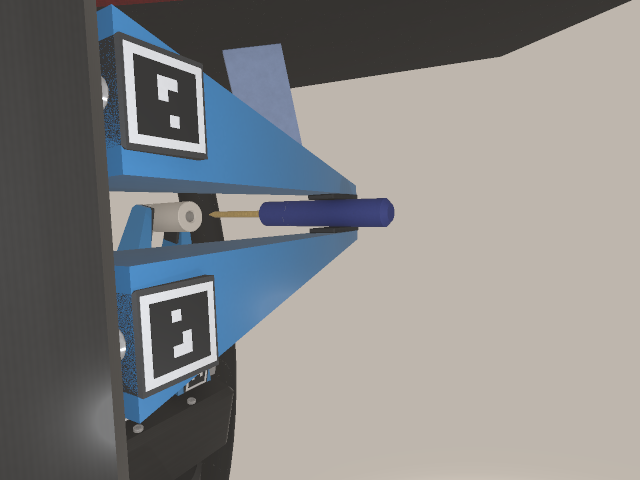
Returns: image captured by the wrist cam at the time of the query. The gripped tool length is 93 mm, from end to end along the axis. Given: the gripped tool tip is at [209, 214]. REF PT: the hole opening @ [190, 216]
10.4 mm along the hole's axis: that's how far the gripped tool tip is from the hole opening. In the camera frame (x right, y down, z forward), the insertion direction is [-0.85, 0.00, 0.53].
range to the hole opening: 20.8 cm
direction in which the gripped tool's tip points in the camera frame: [-0.84, -0.03, 0.54]

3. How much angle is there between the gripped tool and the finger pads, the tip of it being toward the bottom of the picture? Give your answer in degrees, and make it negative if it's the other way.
-1
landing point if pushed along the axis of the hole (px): [194, 215]

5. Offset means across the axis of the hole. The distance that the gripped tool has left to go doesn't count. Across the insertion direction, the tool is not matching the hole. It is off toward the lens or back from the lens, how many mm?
Back from the lens, 2 mm.

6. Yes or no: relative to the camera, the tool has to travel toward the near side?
Yes

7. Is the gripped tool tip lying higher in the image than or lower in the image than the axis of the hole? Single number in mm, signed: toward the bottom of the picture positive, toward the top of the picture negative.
-1
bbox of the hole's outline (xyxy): [186, 211, 195, 221]

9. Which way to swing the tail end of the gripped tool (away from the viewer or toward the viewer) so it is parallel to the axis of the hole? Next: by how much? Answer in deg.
1° away
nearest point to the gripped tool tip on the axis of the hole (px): [205, 215]
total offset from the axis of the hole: 2 mm
